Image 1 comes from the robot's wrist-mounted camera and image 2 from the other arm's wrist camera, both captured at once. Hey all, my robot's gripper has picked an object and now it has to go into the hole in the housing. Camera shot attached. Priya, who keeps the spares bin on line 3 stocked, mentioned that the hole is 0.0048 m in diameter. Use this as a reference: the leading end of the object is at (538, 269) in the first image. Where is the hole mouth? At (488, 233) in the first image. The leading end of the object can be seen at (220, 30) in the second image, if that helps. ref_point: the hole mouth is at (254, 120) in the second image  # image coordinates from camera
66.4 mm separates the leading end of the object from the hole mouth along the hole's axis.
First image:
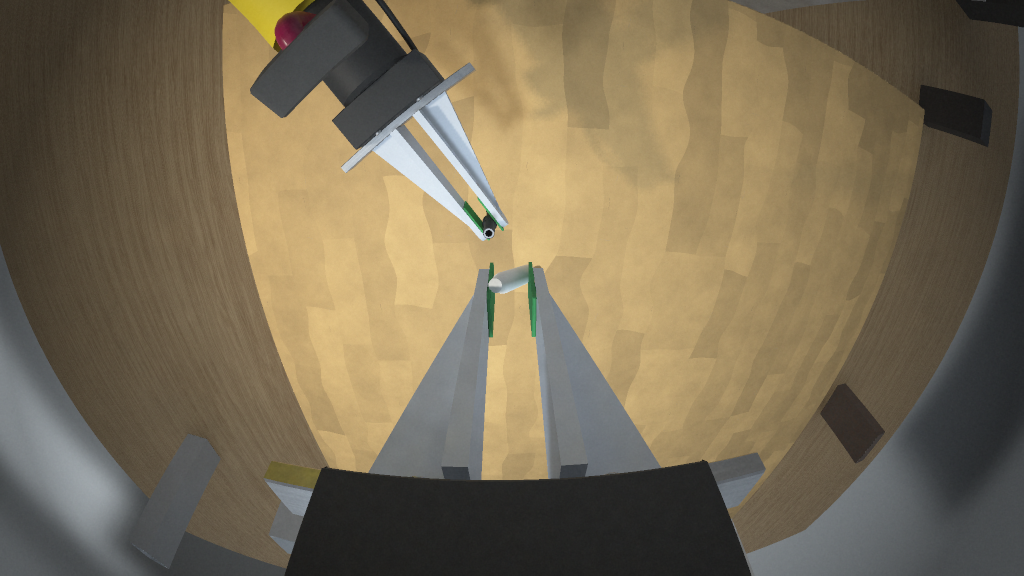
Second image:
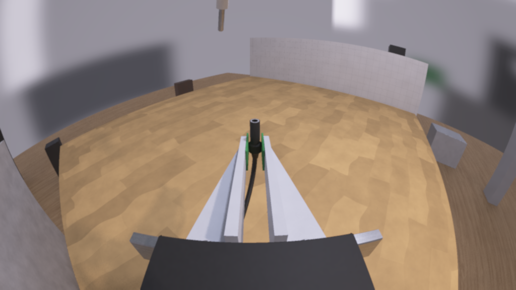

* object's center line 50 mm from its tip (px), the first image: (499, 283)
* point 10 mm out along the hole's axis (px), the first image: (488, 238)
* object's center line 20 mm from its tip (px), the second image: (222, 5)
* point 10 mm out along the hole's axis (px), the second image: (254, 108)
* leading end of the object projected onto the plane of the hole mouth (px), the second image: (225, 115)
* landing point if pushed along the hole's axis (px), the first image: (528, 227)

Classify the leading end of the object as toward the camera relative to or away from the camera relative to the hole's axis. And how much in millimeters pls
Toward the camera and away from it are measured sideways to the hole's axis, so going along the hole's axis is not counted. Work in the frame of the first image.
toward, 2.0 mm

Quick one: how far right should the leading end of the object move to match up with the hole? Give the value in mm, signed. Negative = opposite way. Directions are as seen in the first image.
-26.4

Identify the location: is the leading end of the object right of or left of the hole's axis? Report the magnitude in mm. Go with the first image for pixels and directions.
right, 26.4 mm

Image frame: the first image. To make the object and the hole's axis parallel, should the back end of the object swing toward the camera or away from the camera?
away

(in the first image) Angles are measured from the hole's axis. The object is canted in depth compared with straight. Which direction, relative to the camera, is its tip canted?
Away from the camera

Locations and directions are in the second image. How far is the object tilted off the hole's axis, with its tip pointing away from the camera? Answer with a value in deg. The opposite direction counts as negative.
28

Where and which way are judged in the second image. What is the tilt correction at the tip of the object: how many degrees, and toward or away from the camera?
28° toward the camera

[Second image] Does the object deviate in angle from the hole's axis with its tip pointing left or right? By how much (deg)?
left, 6°
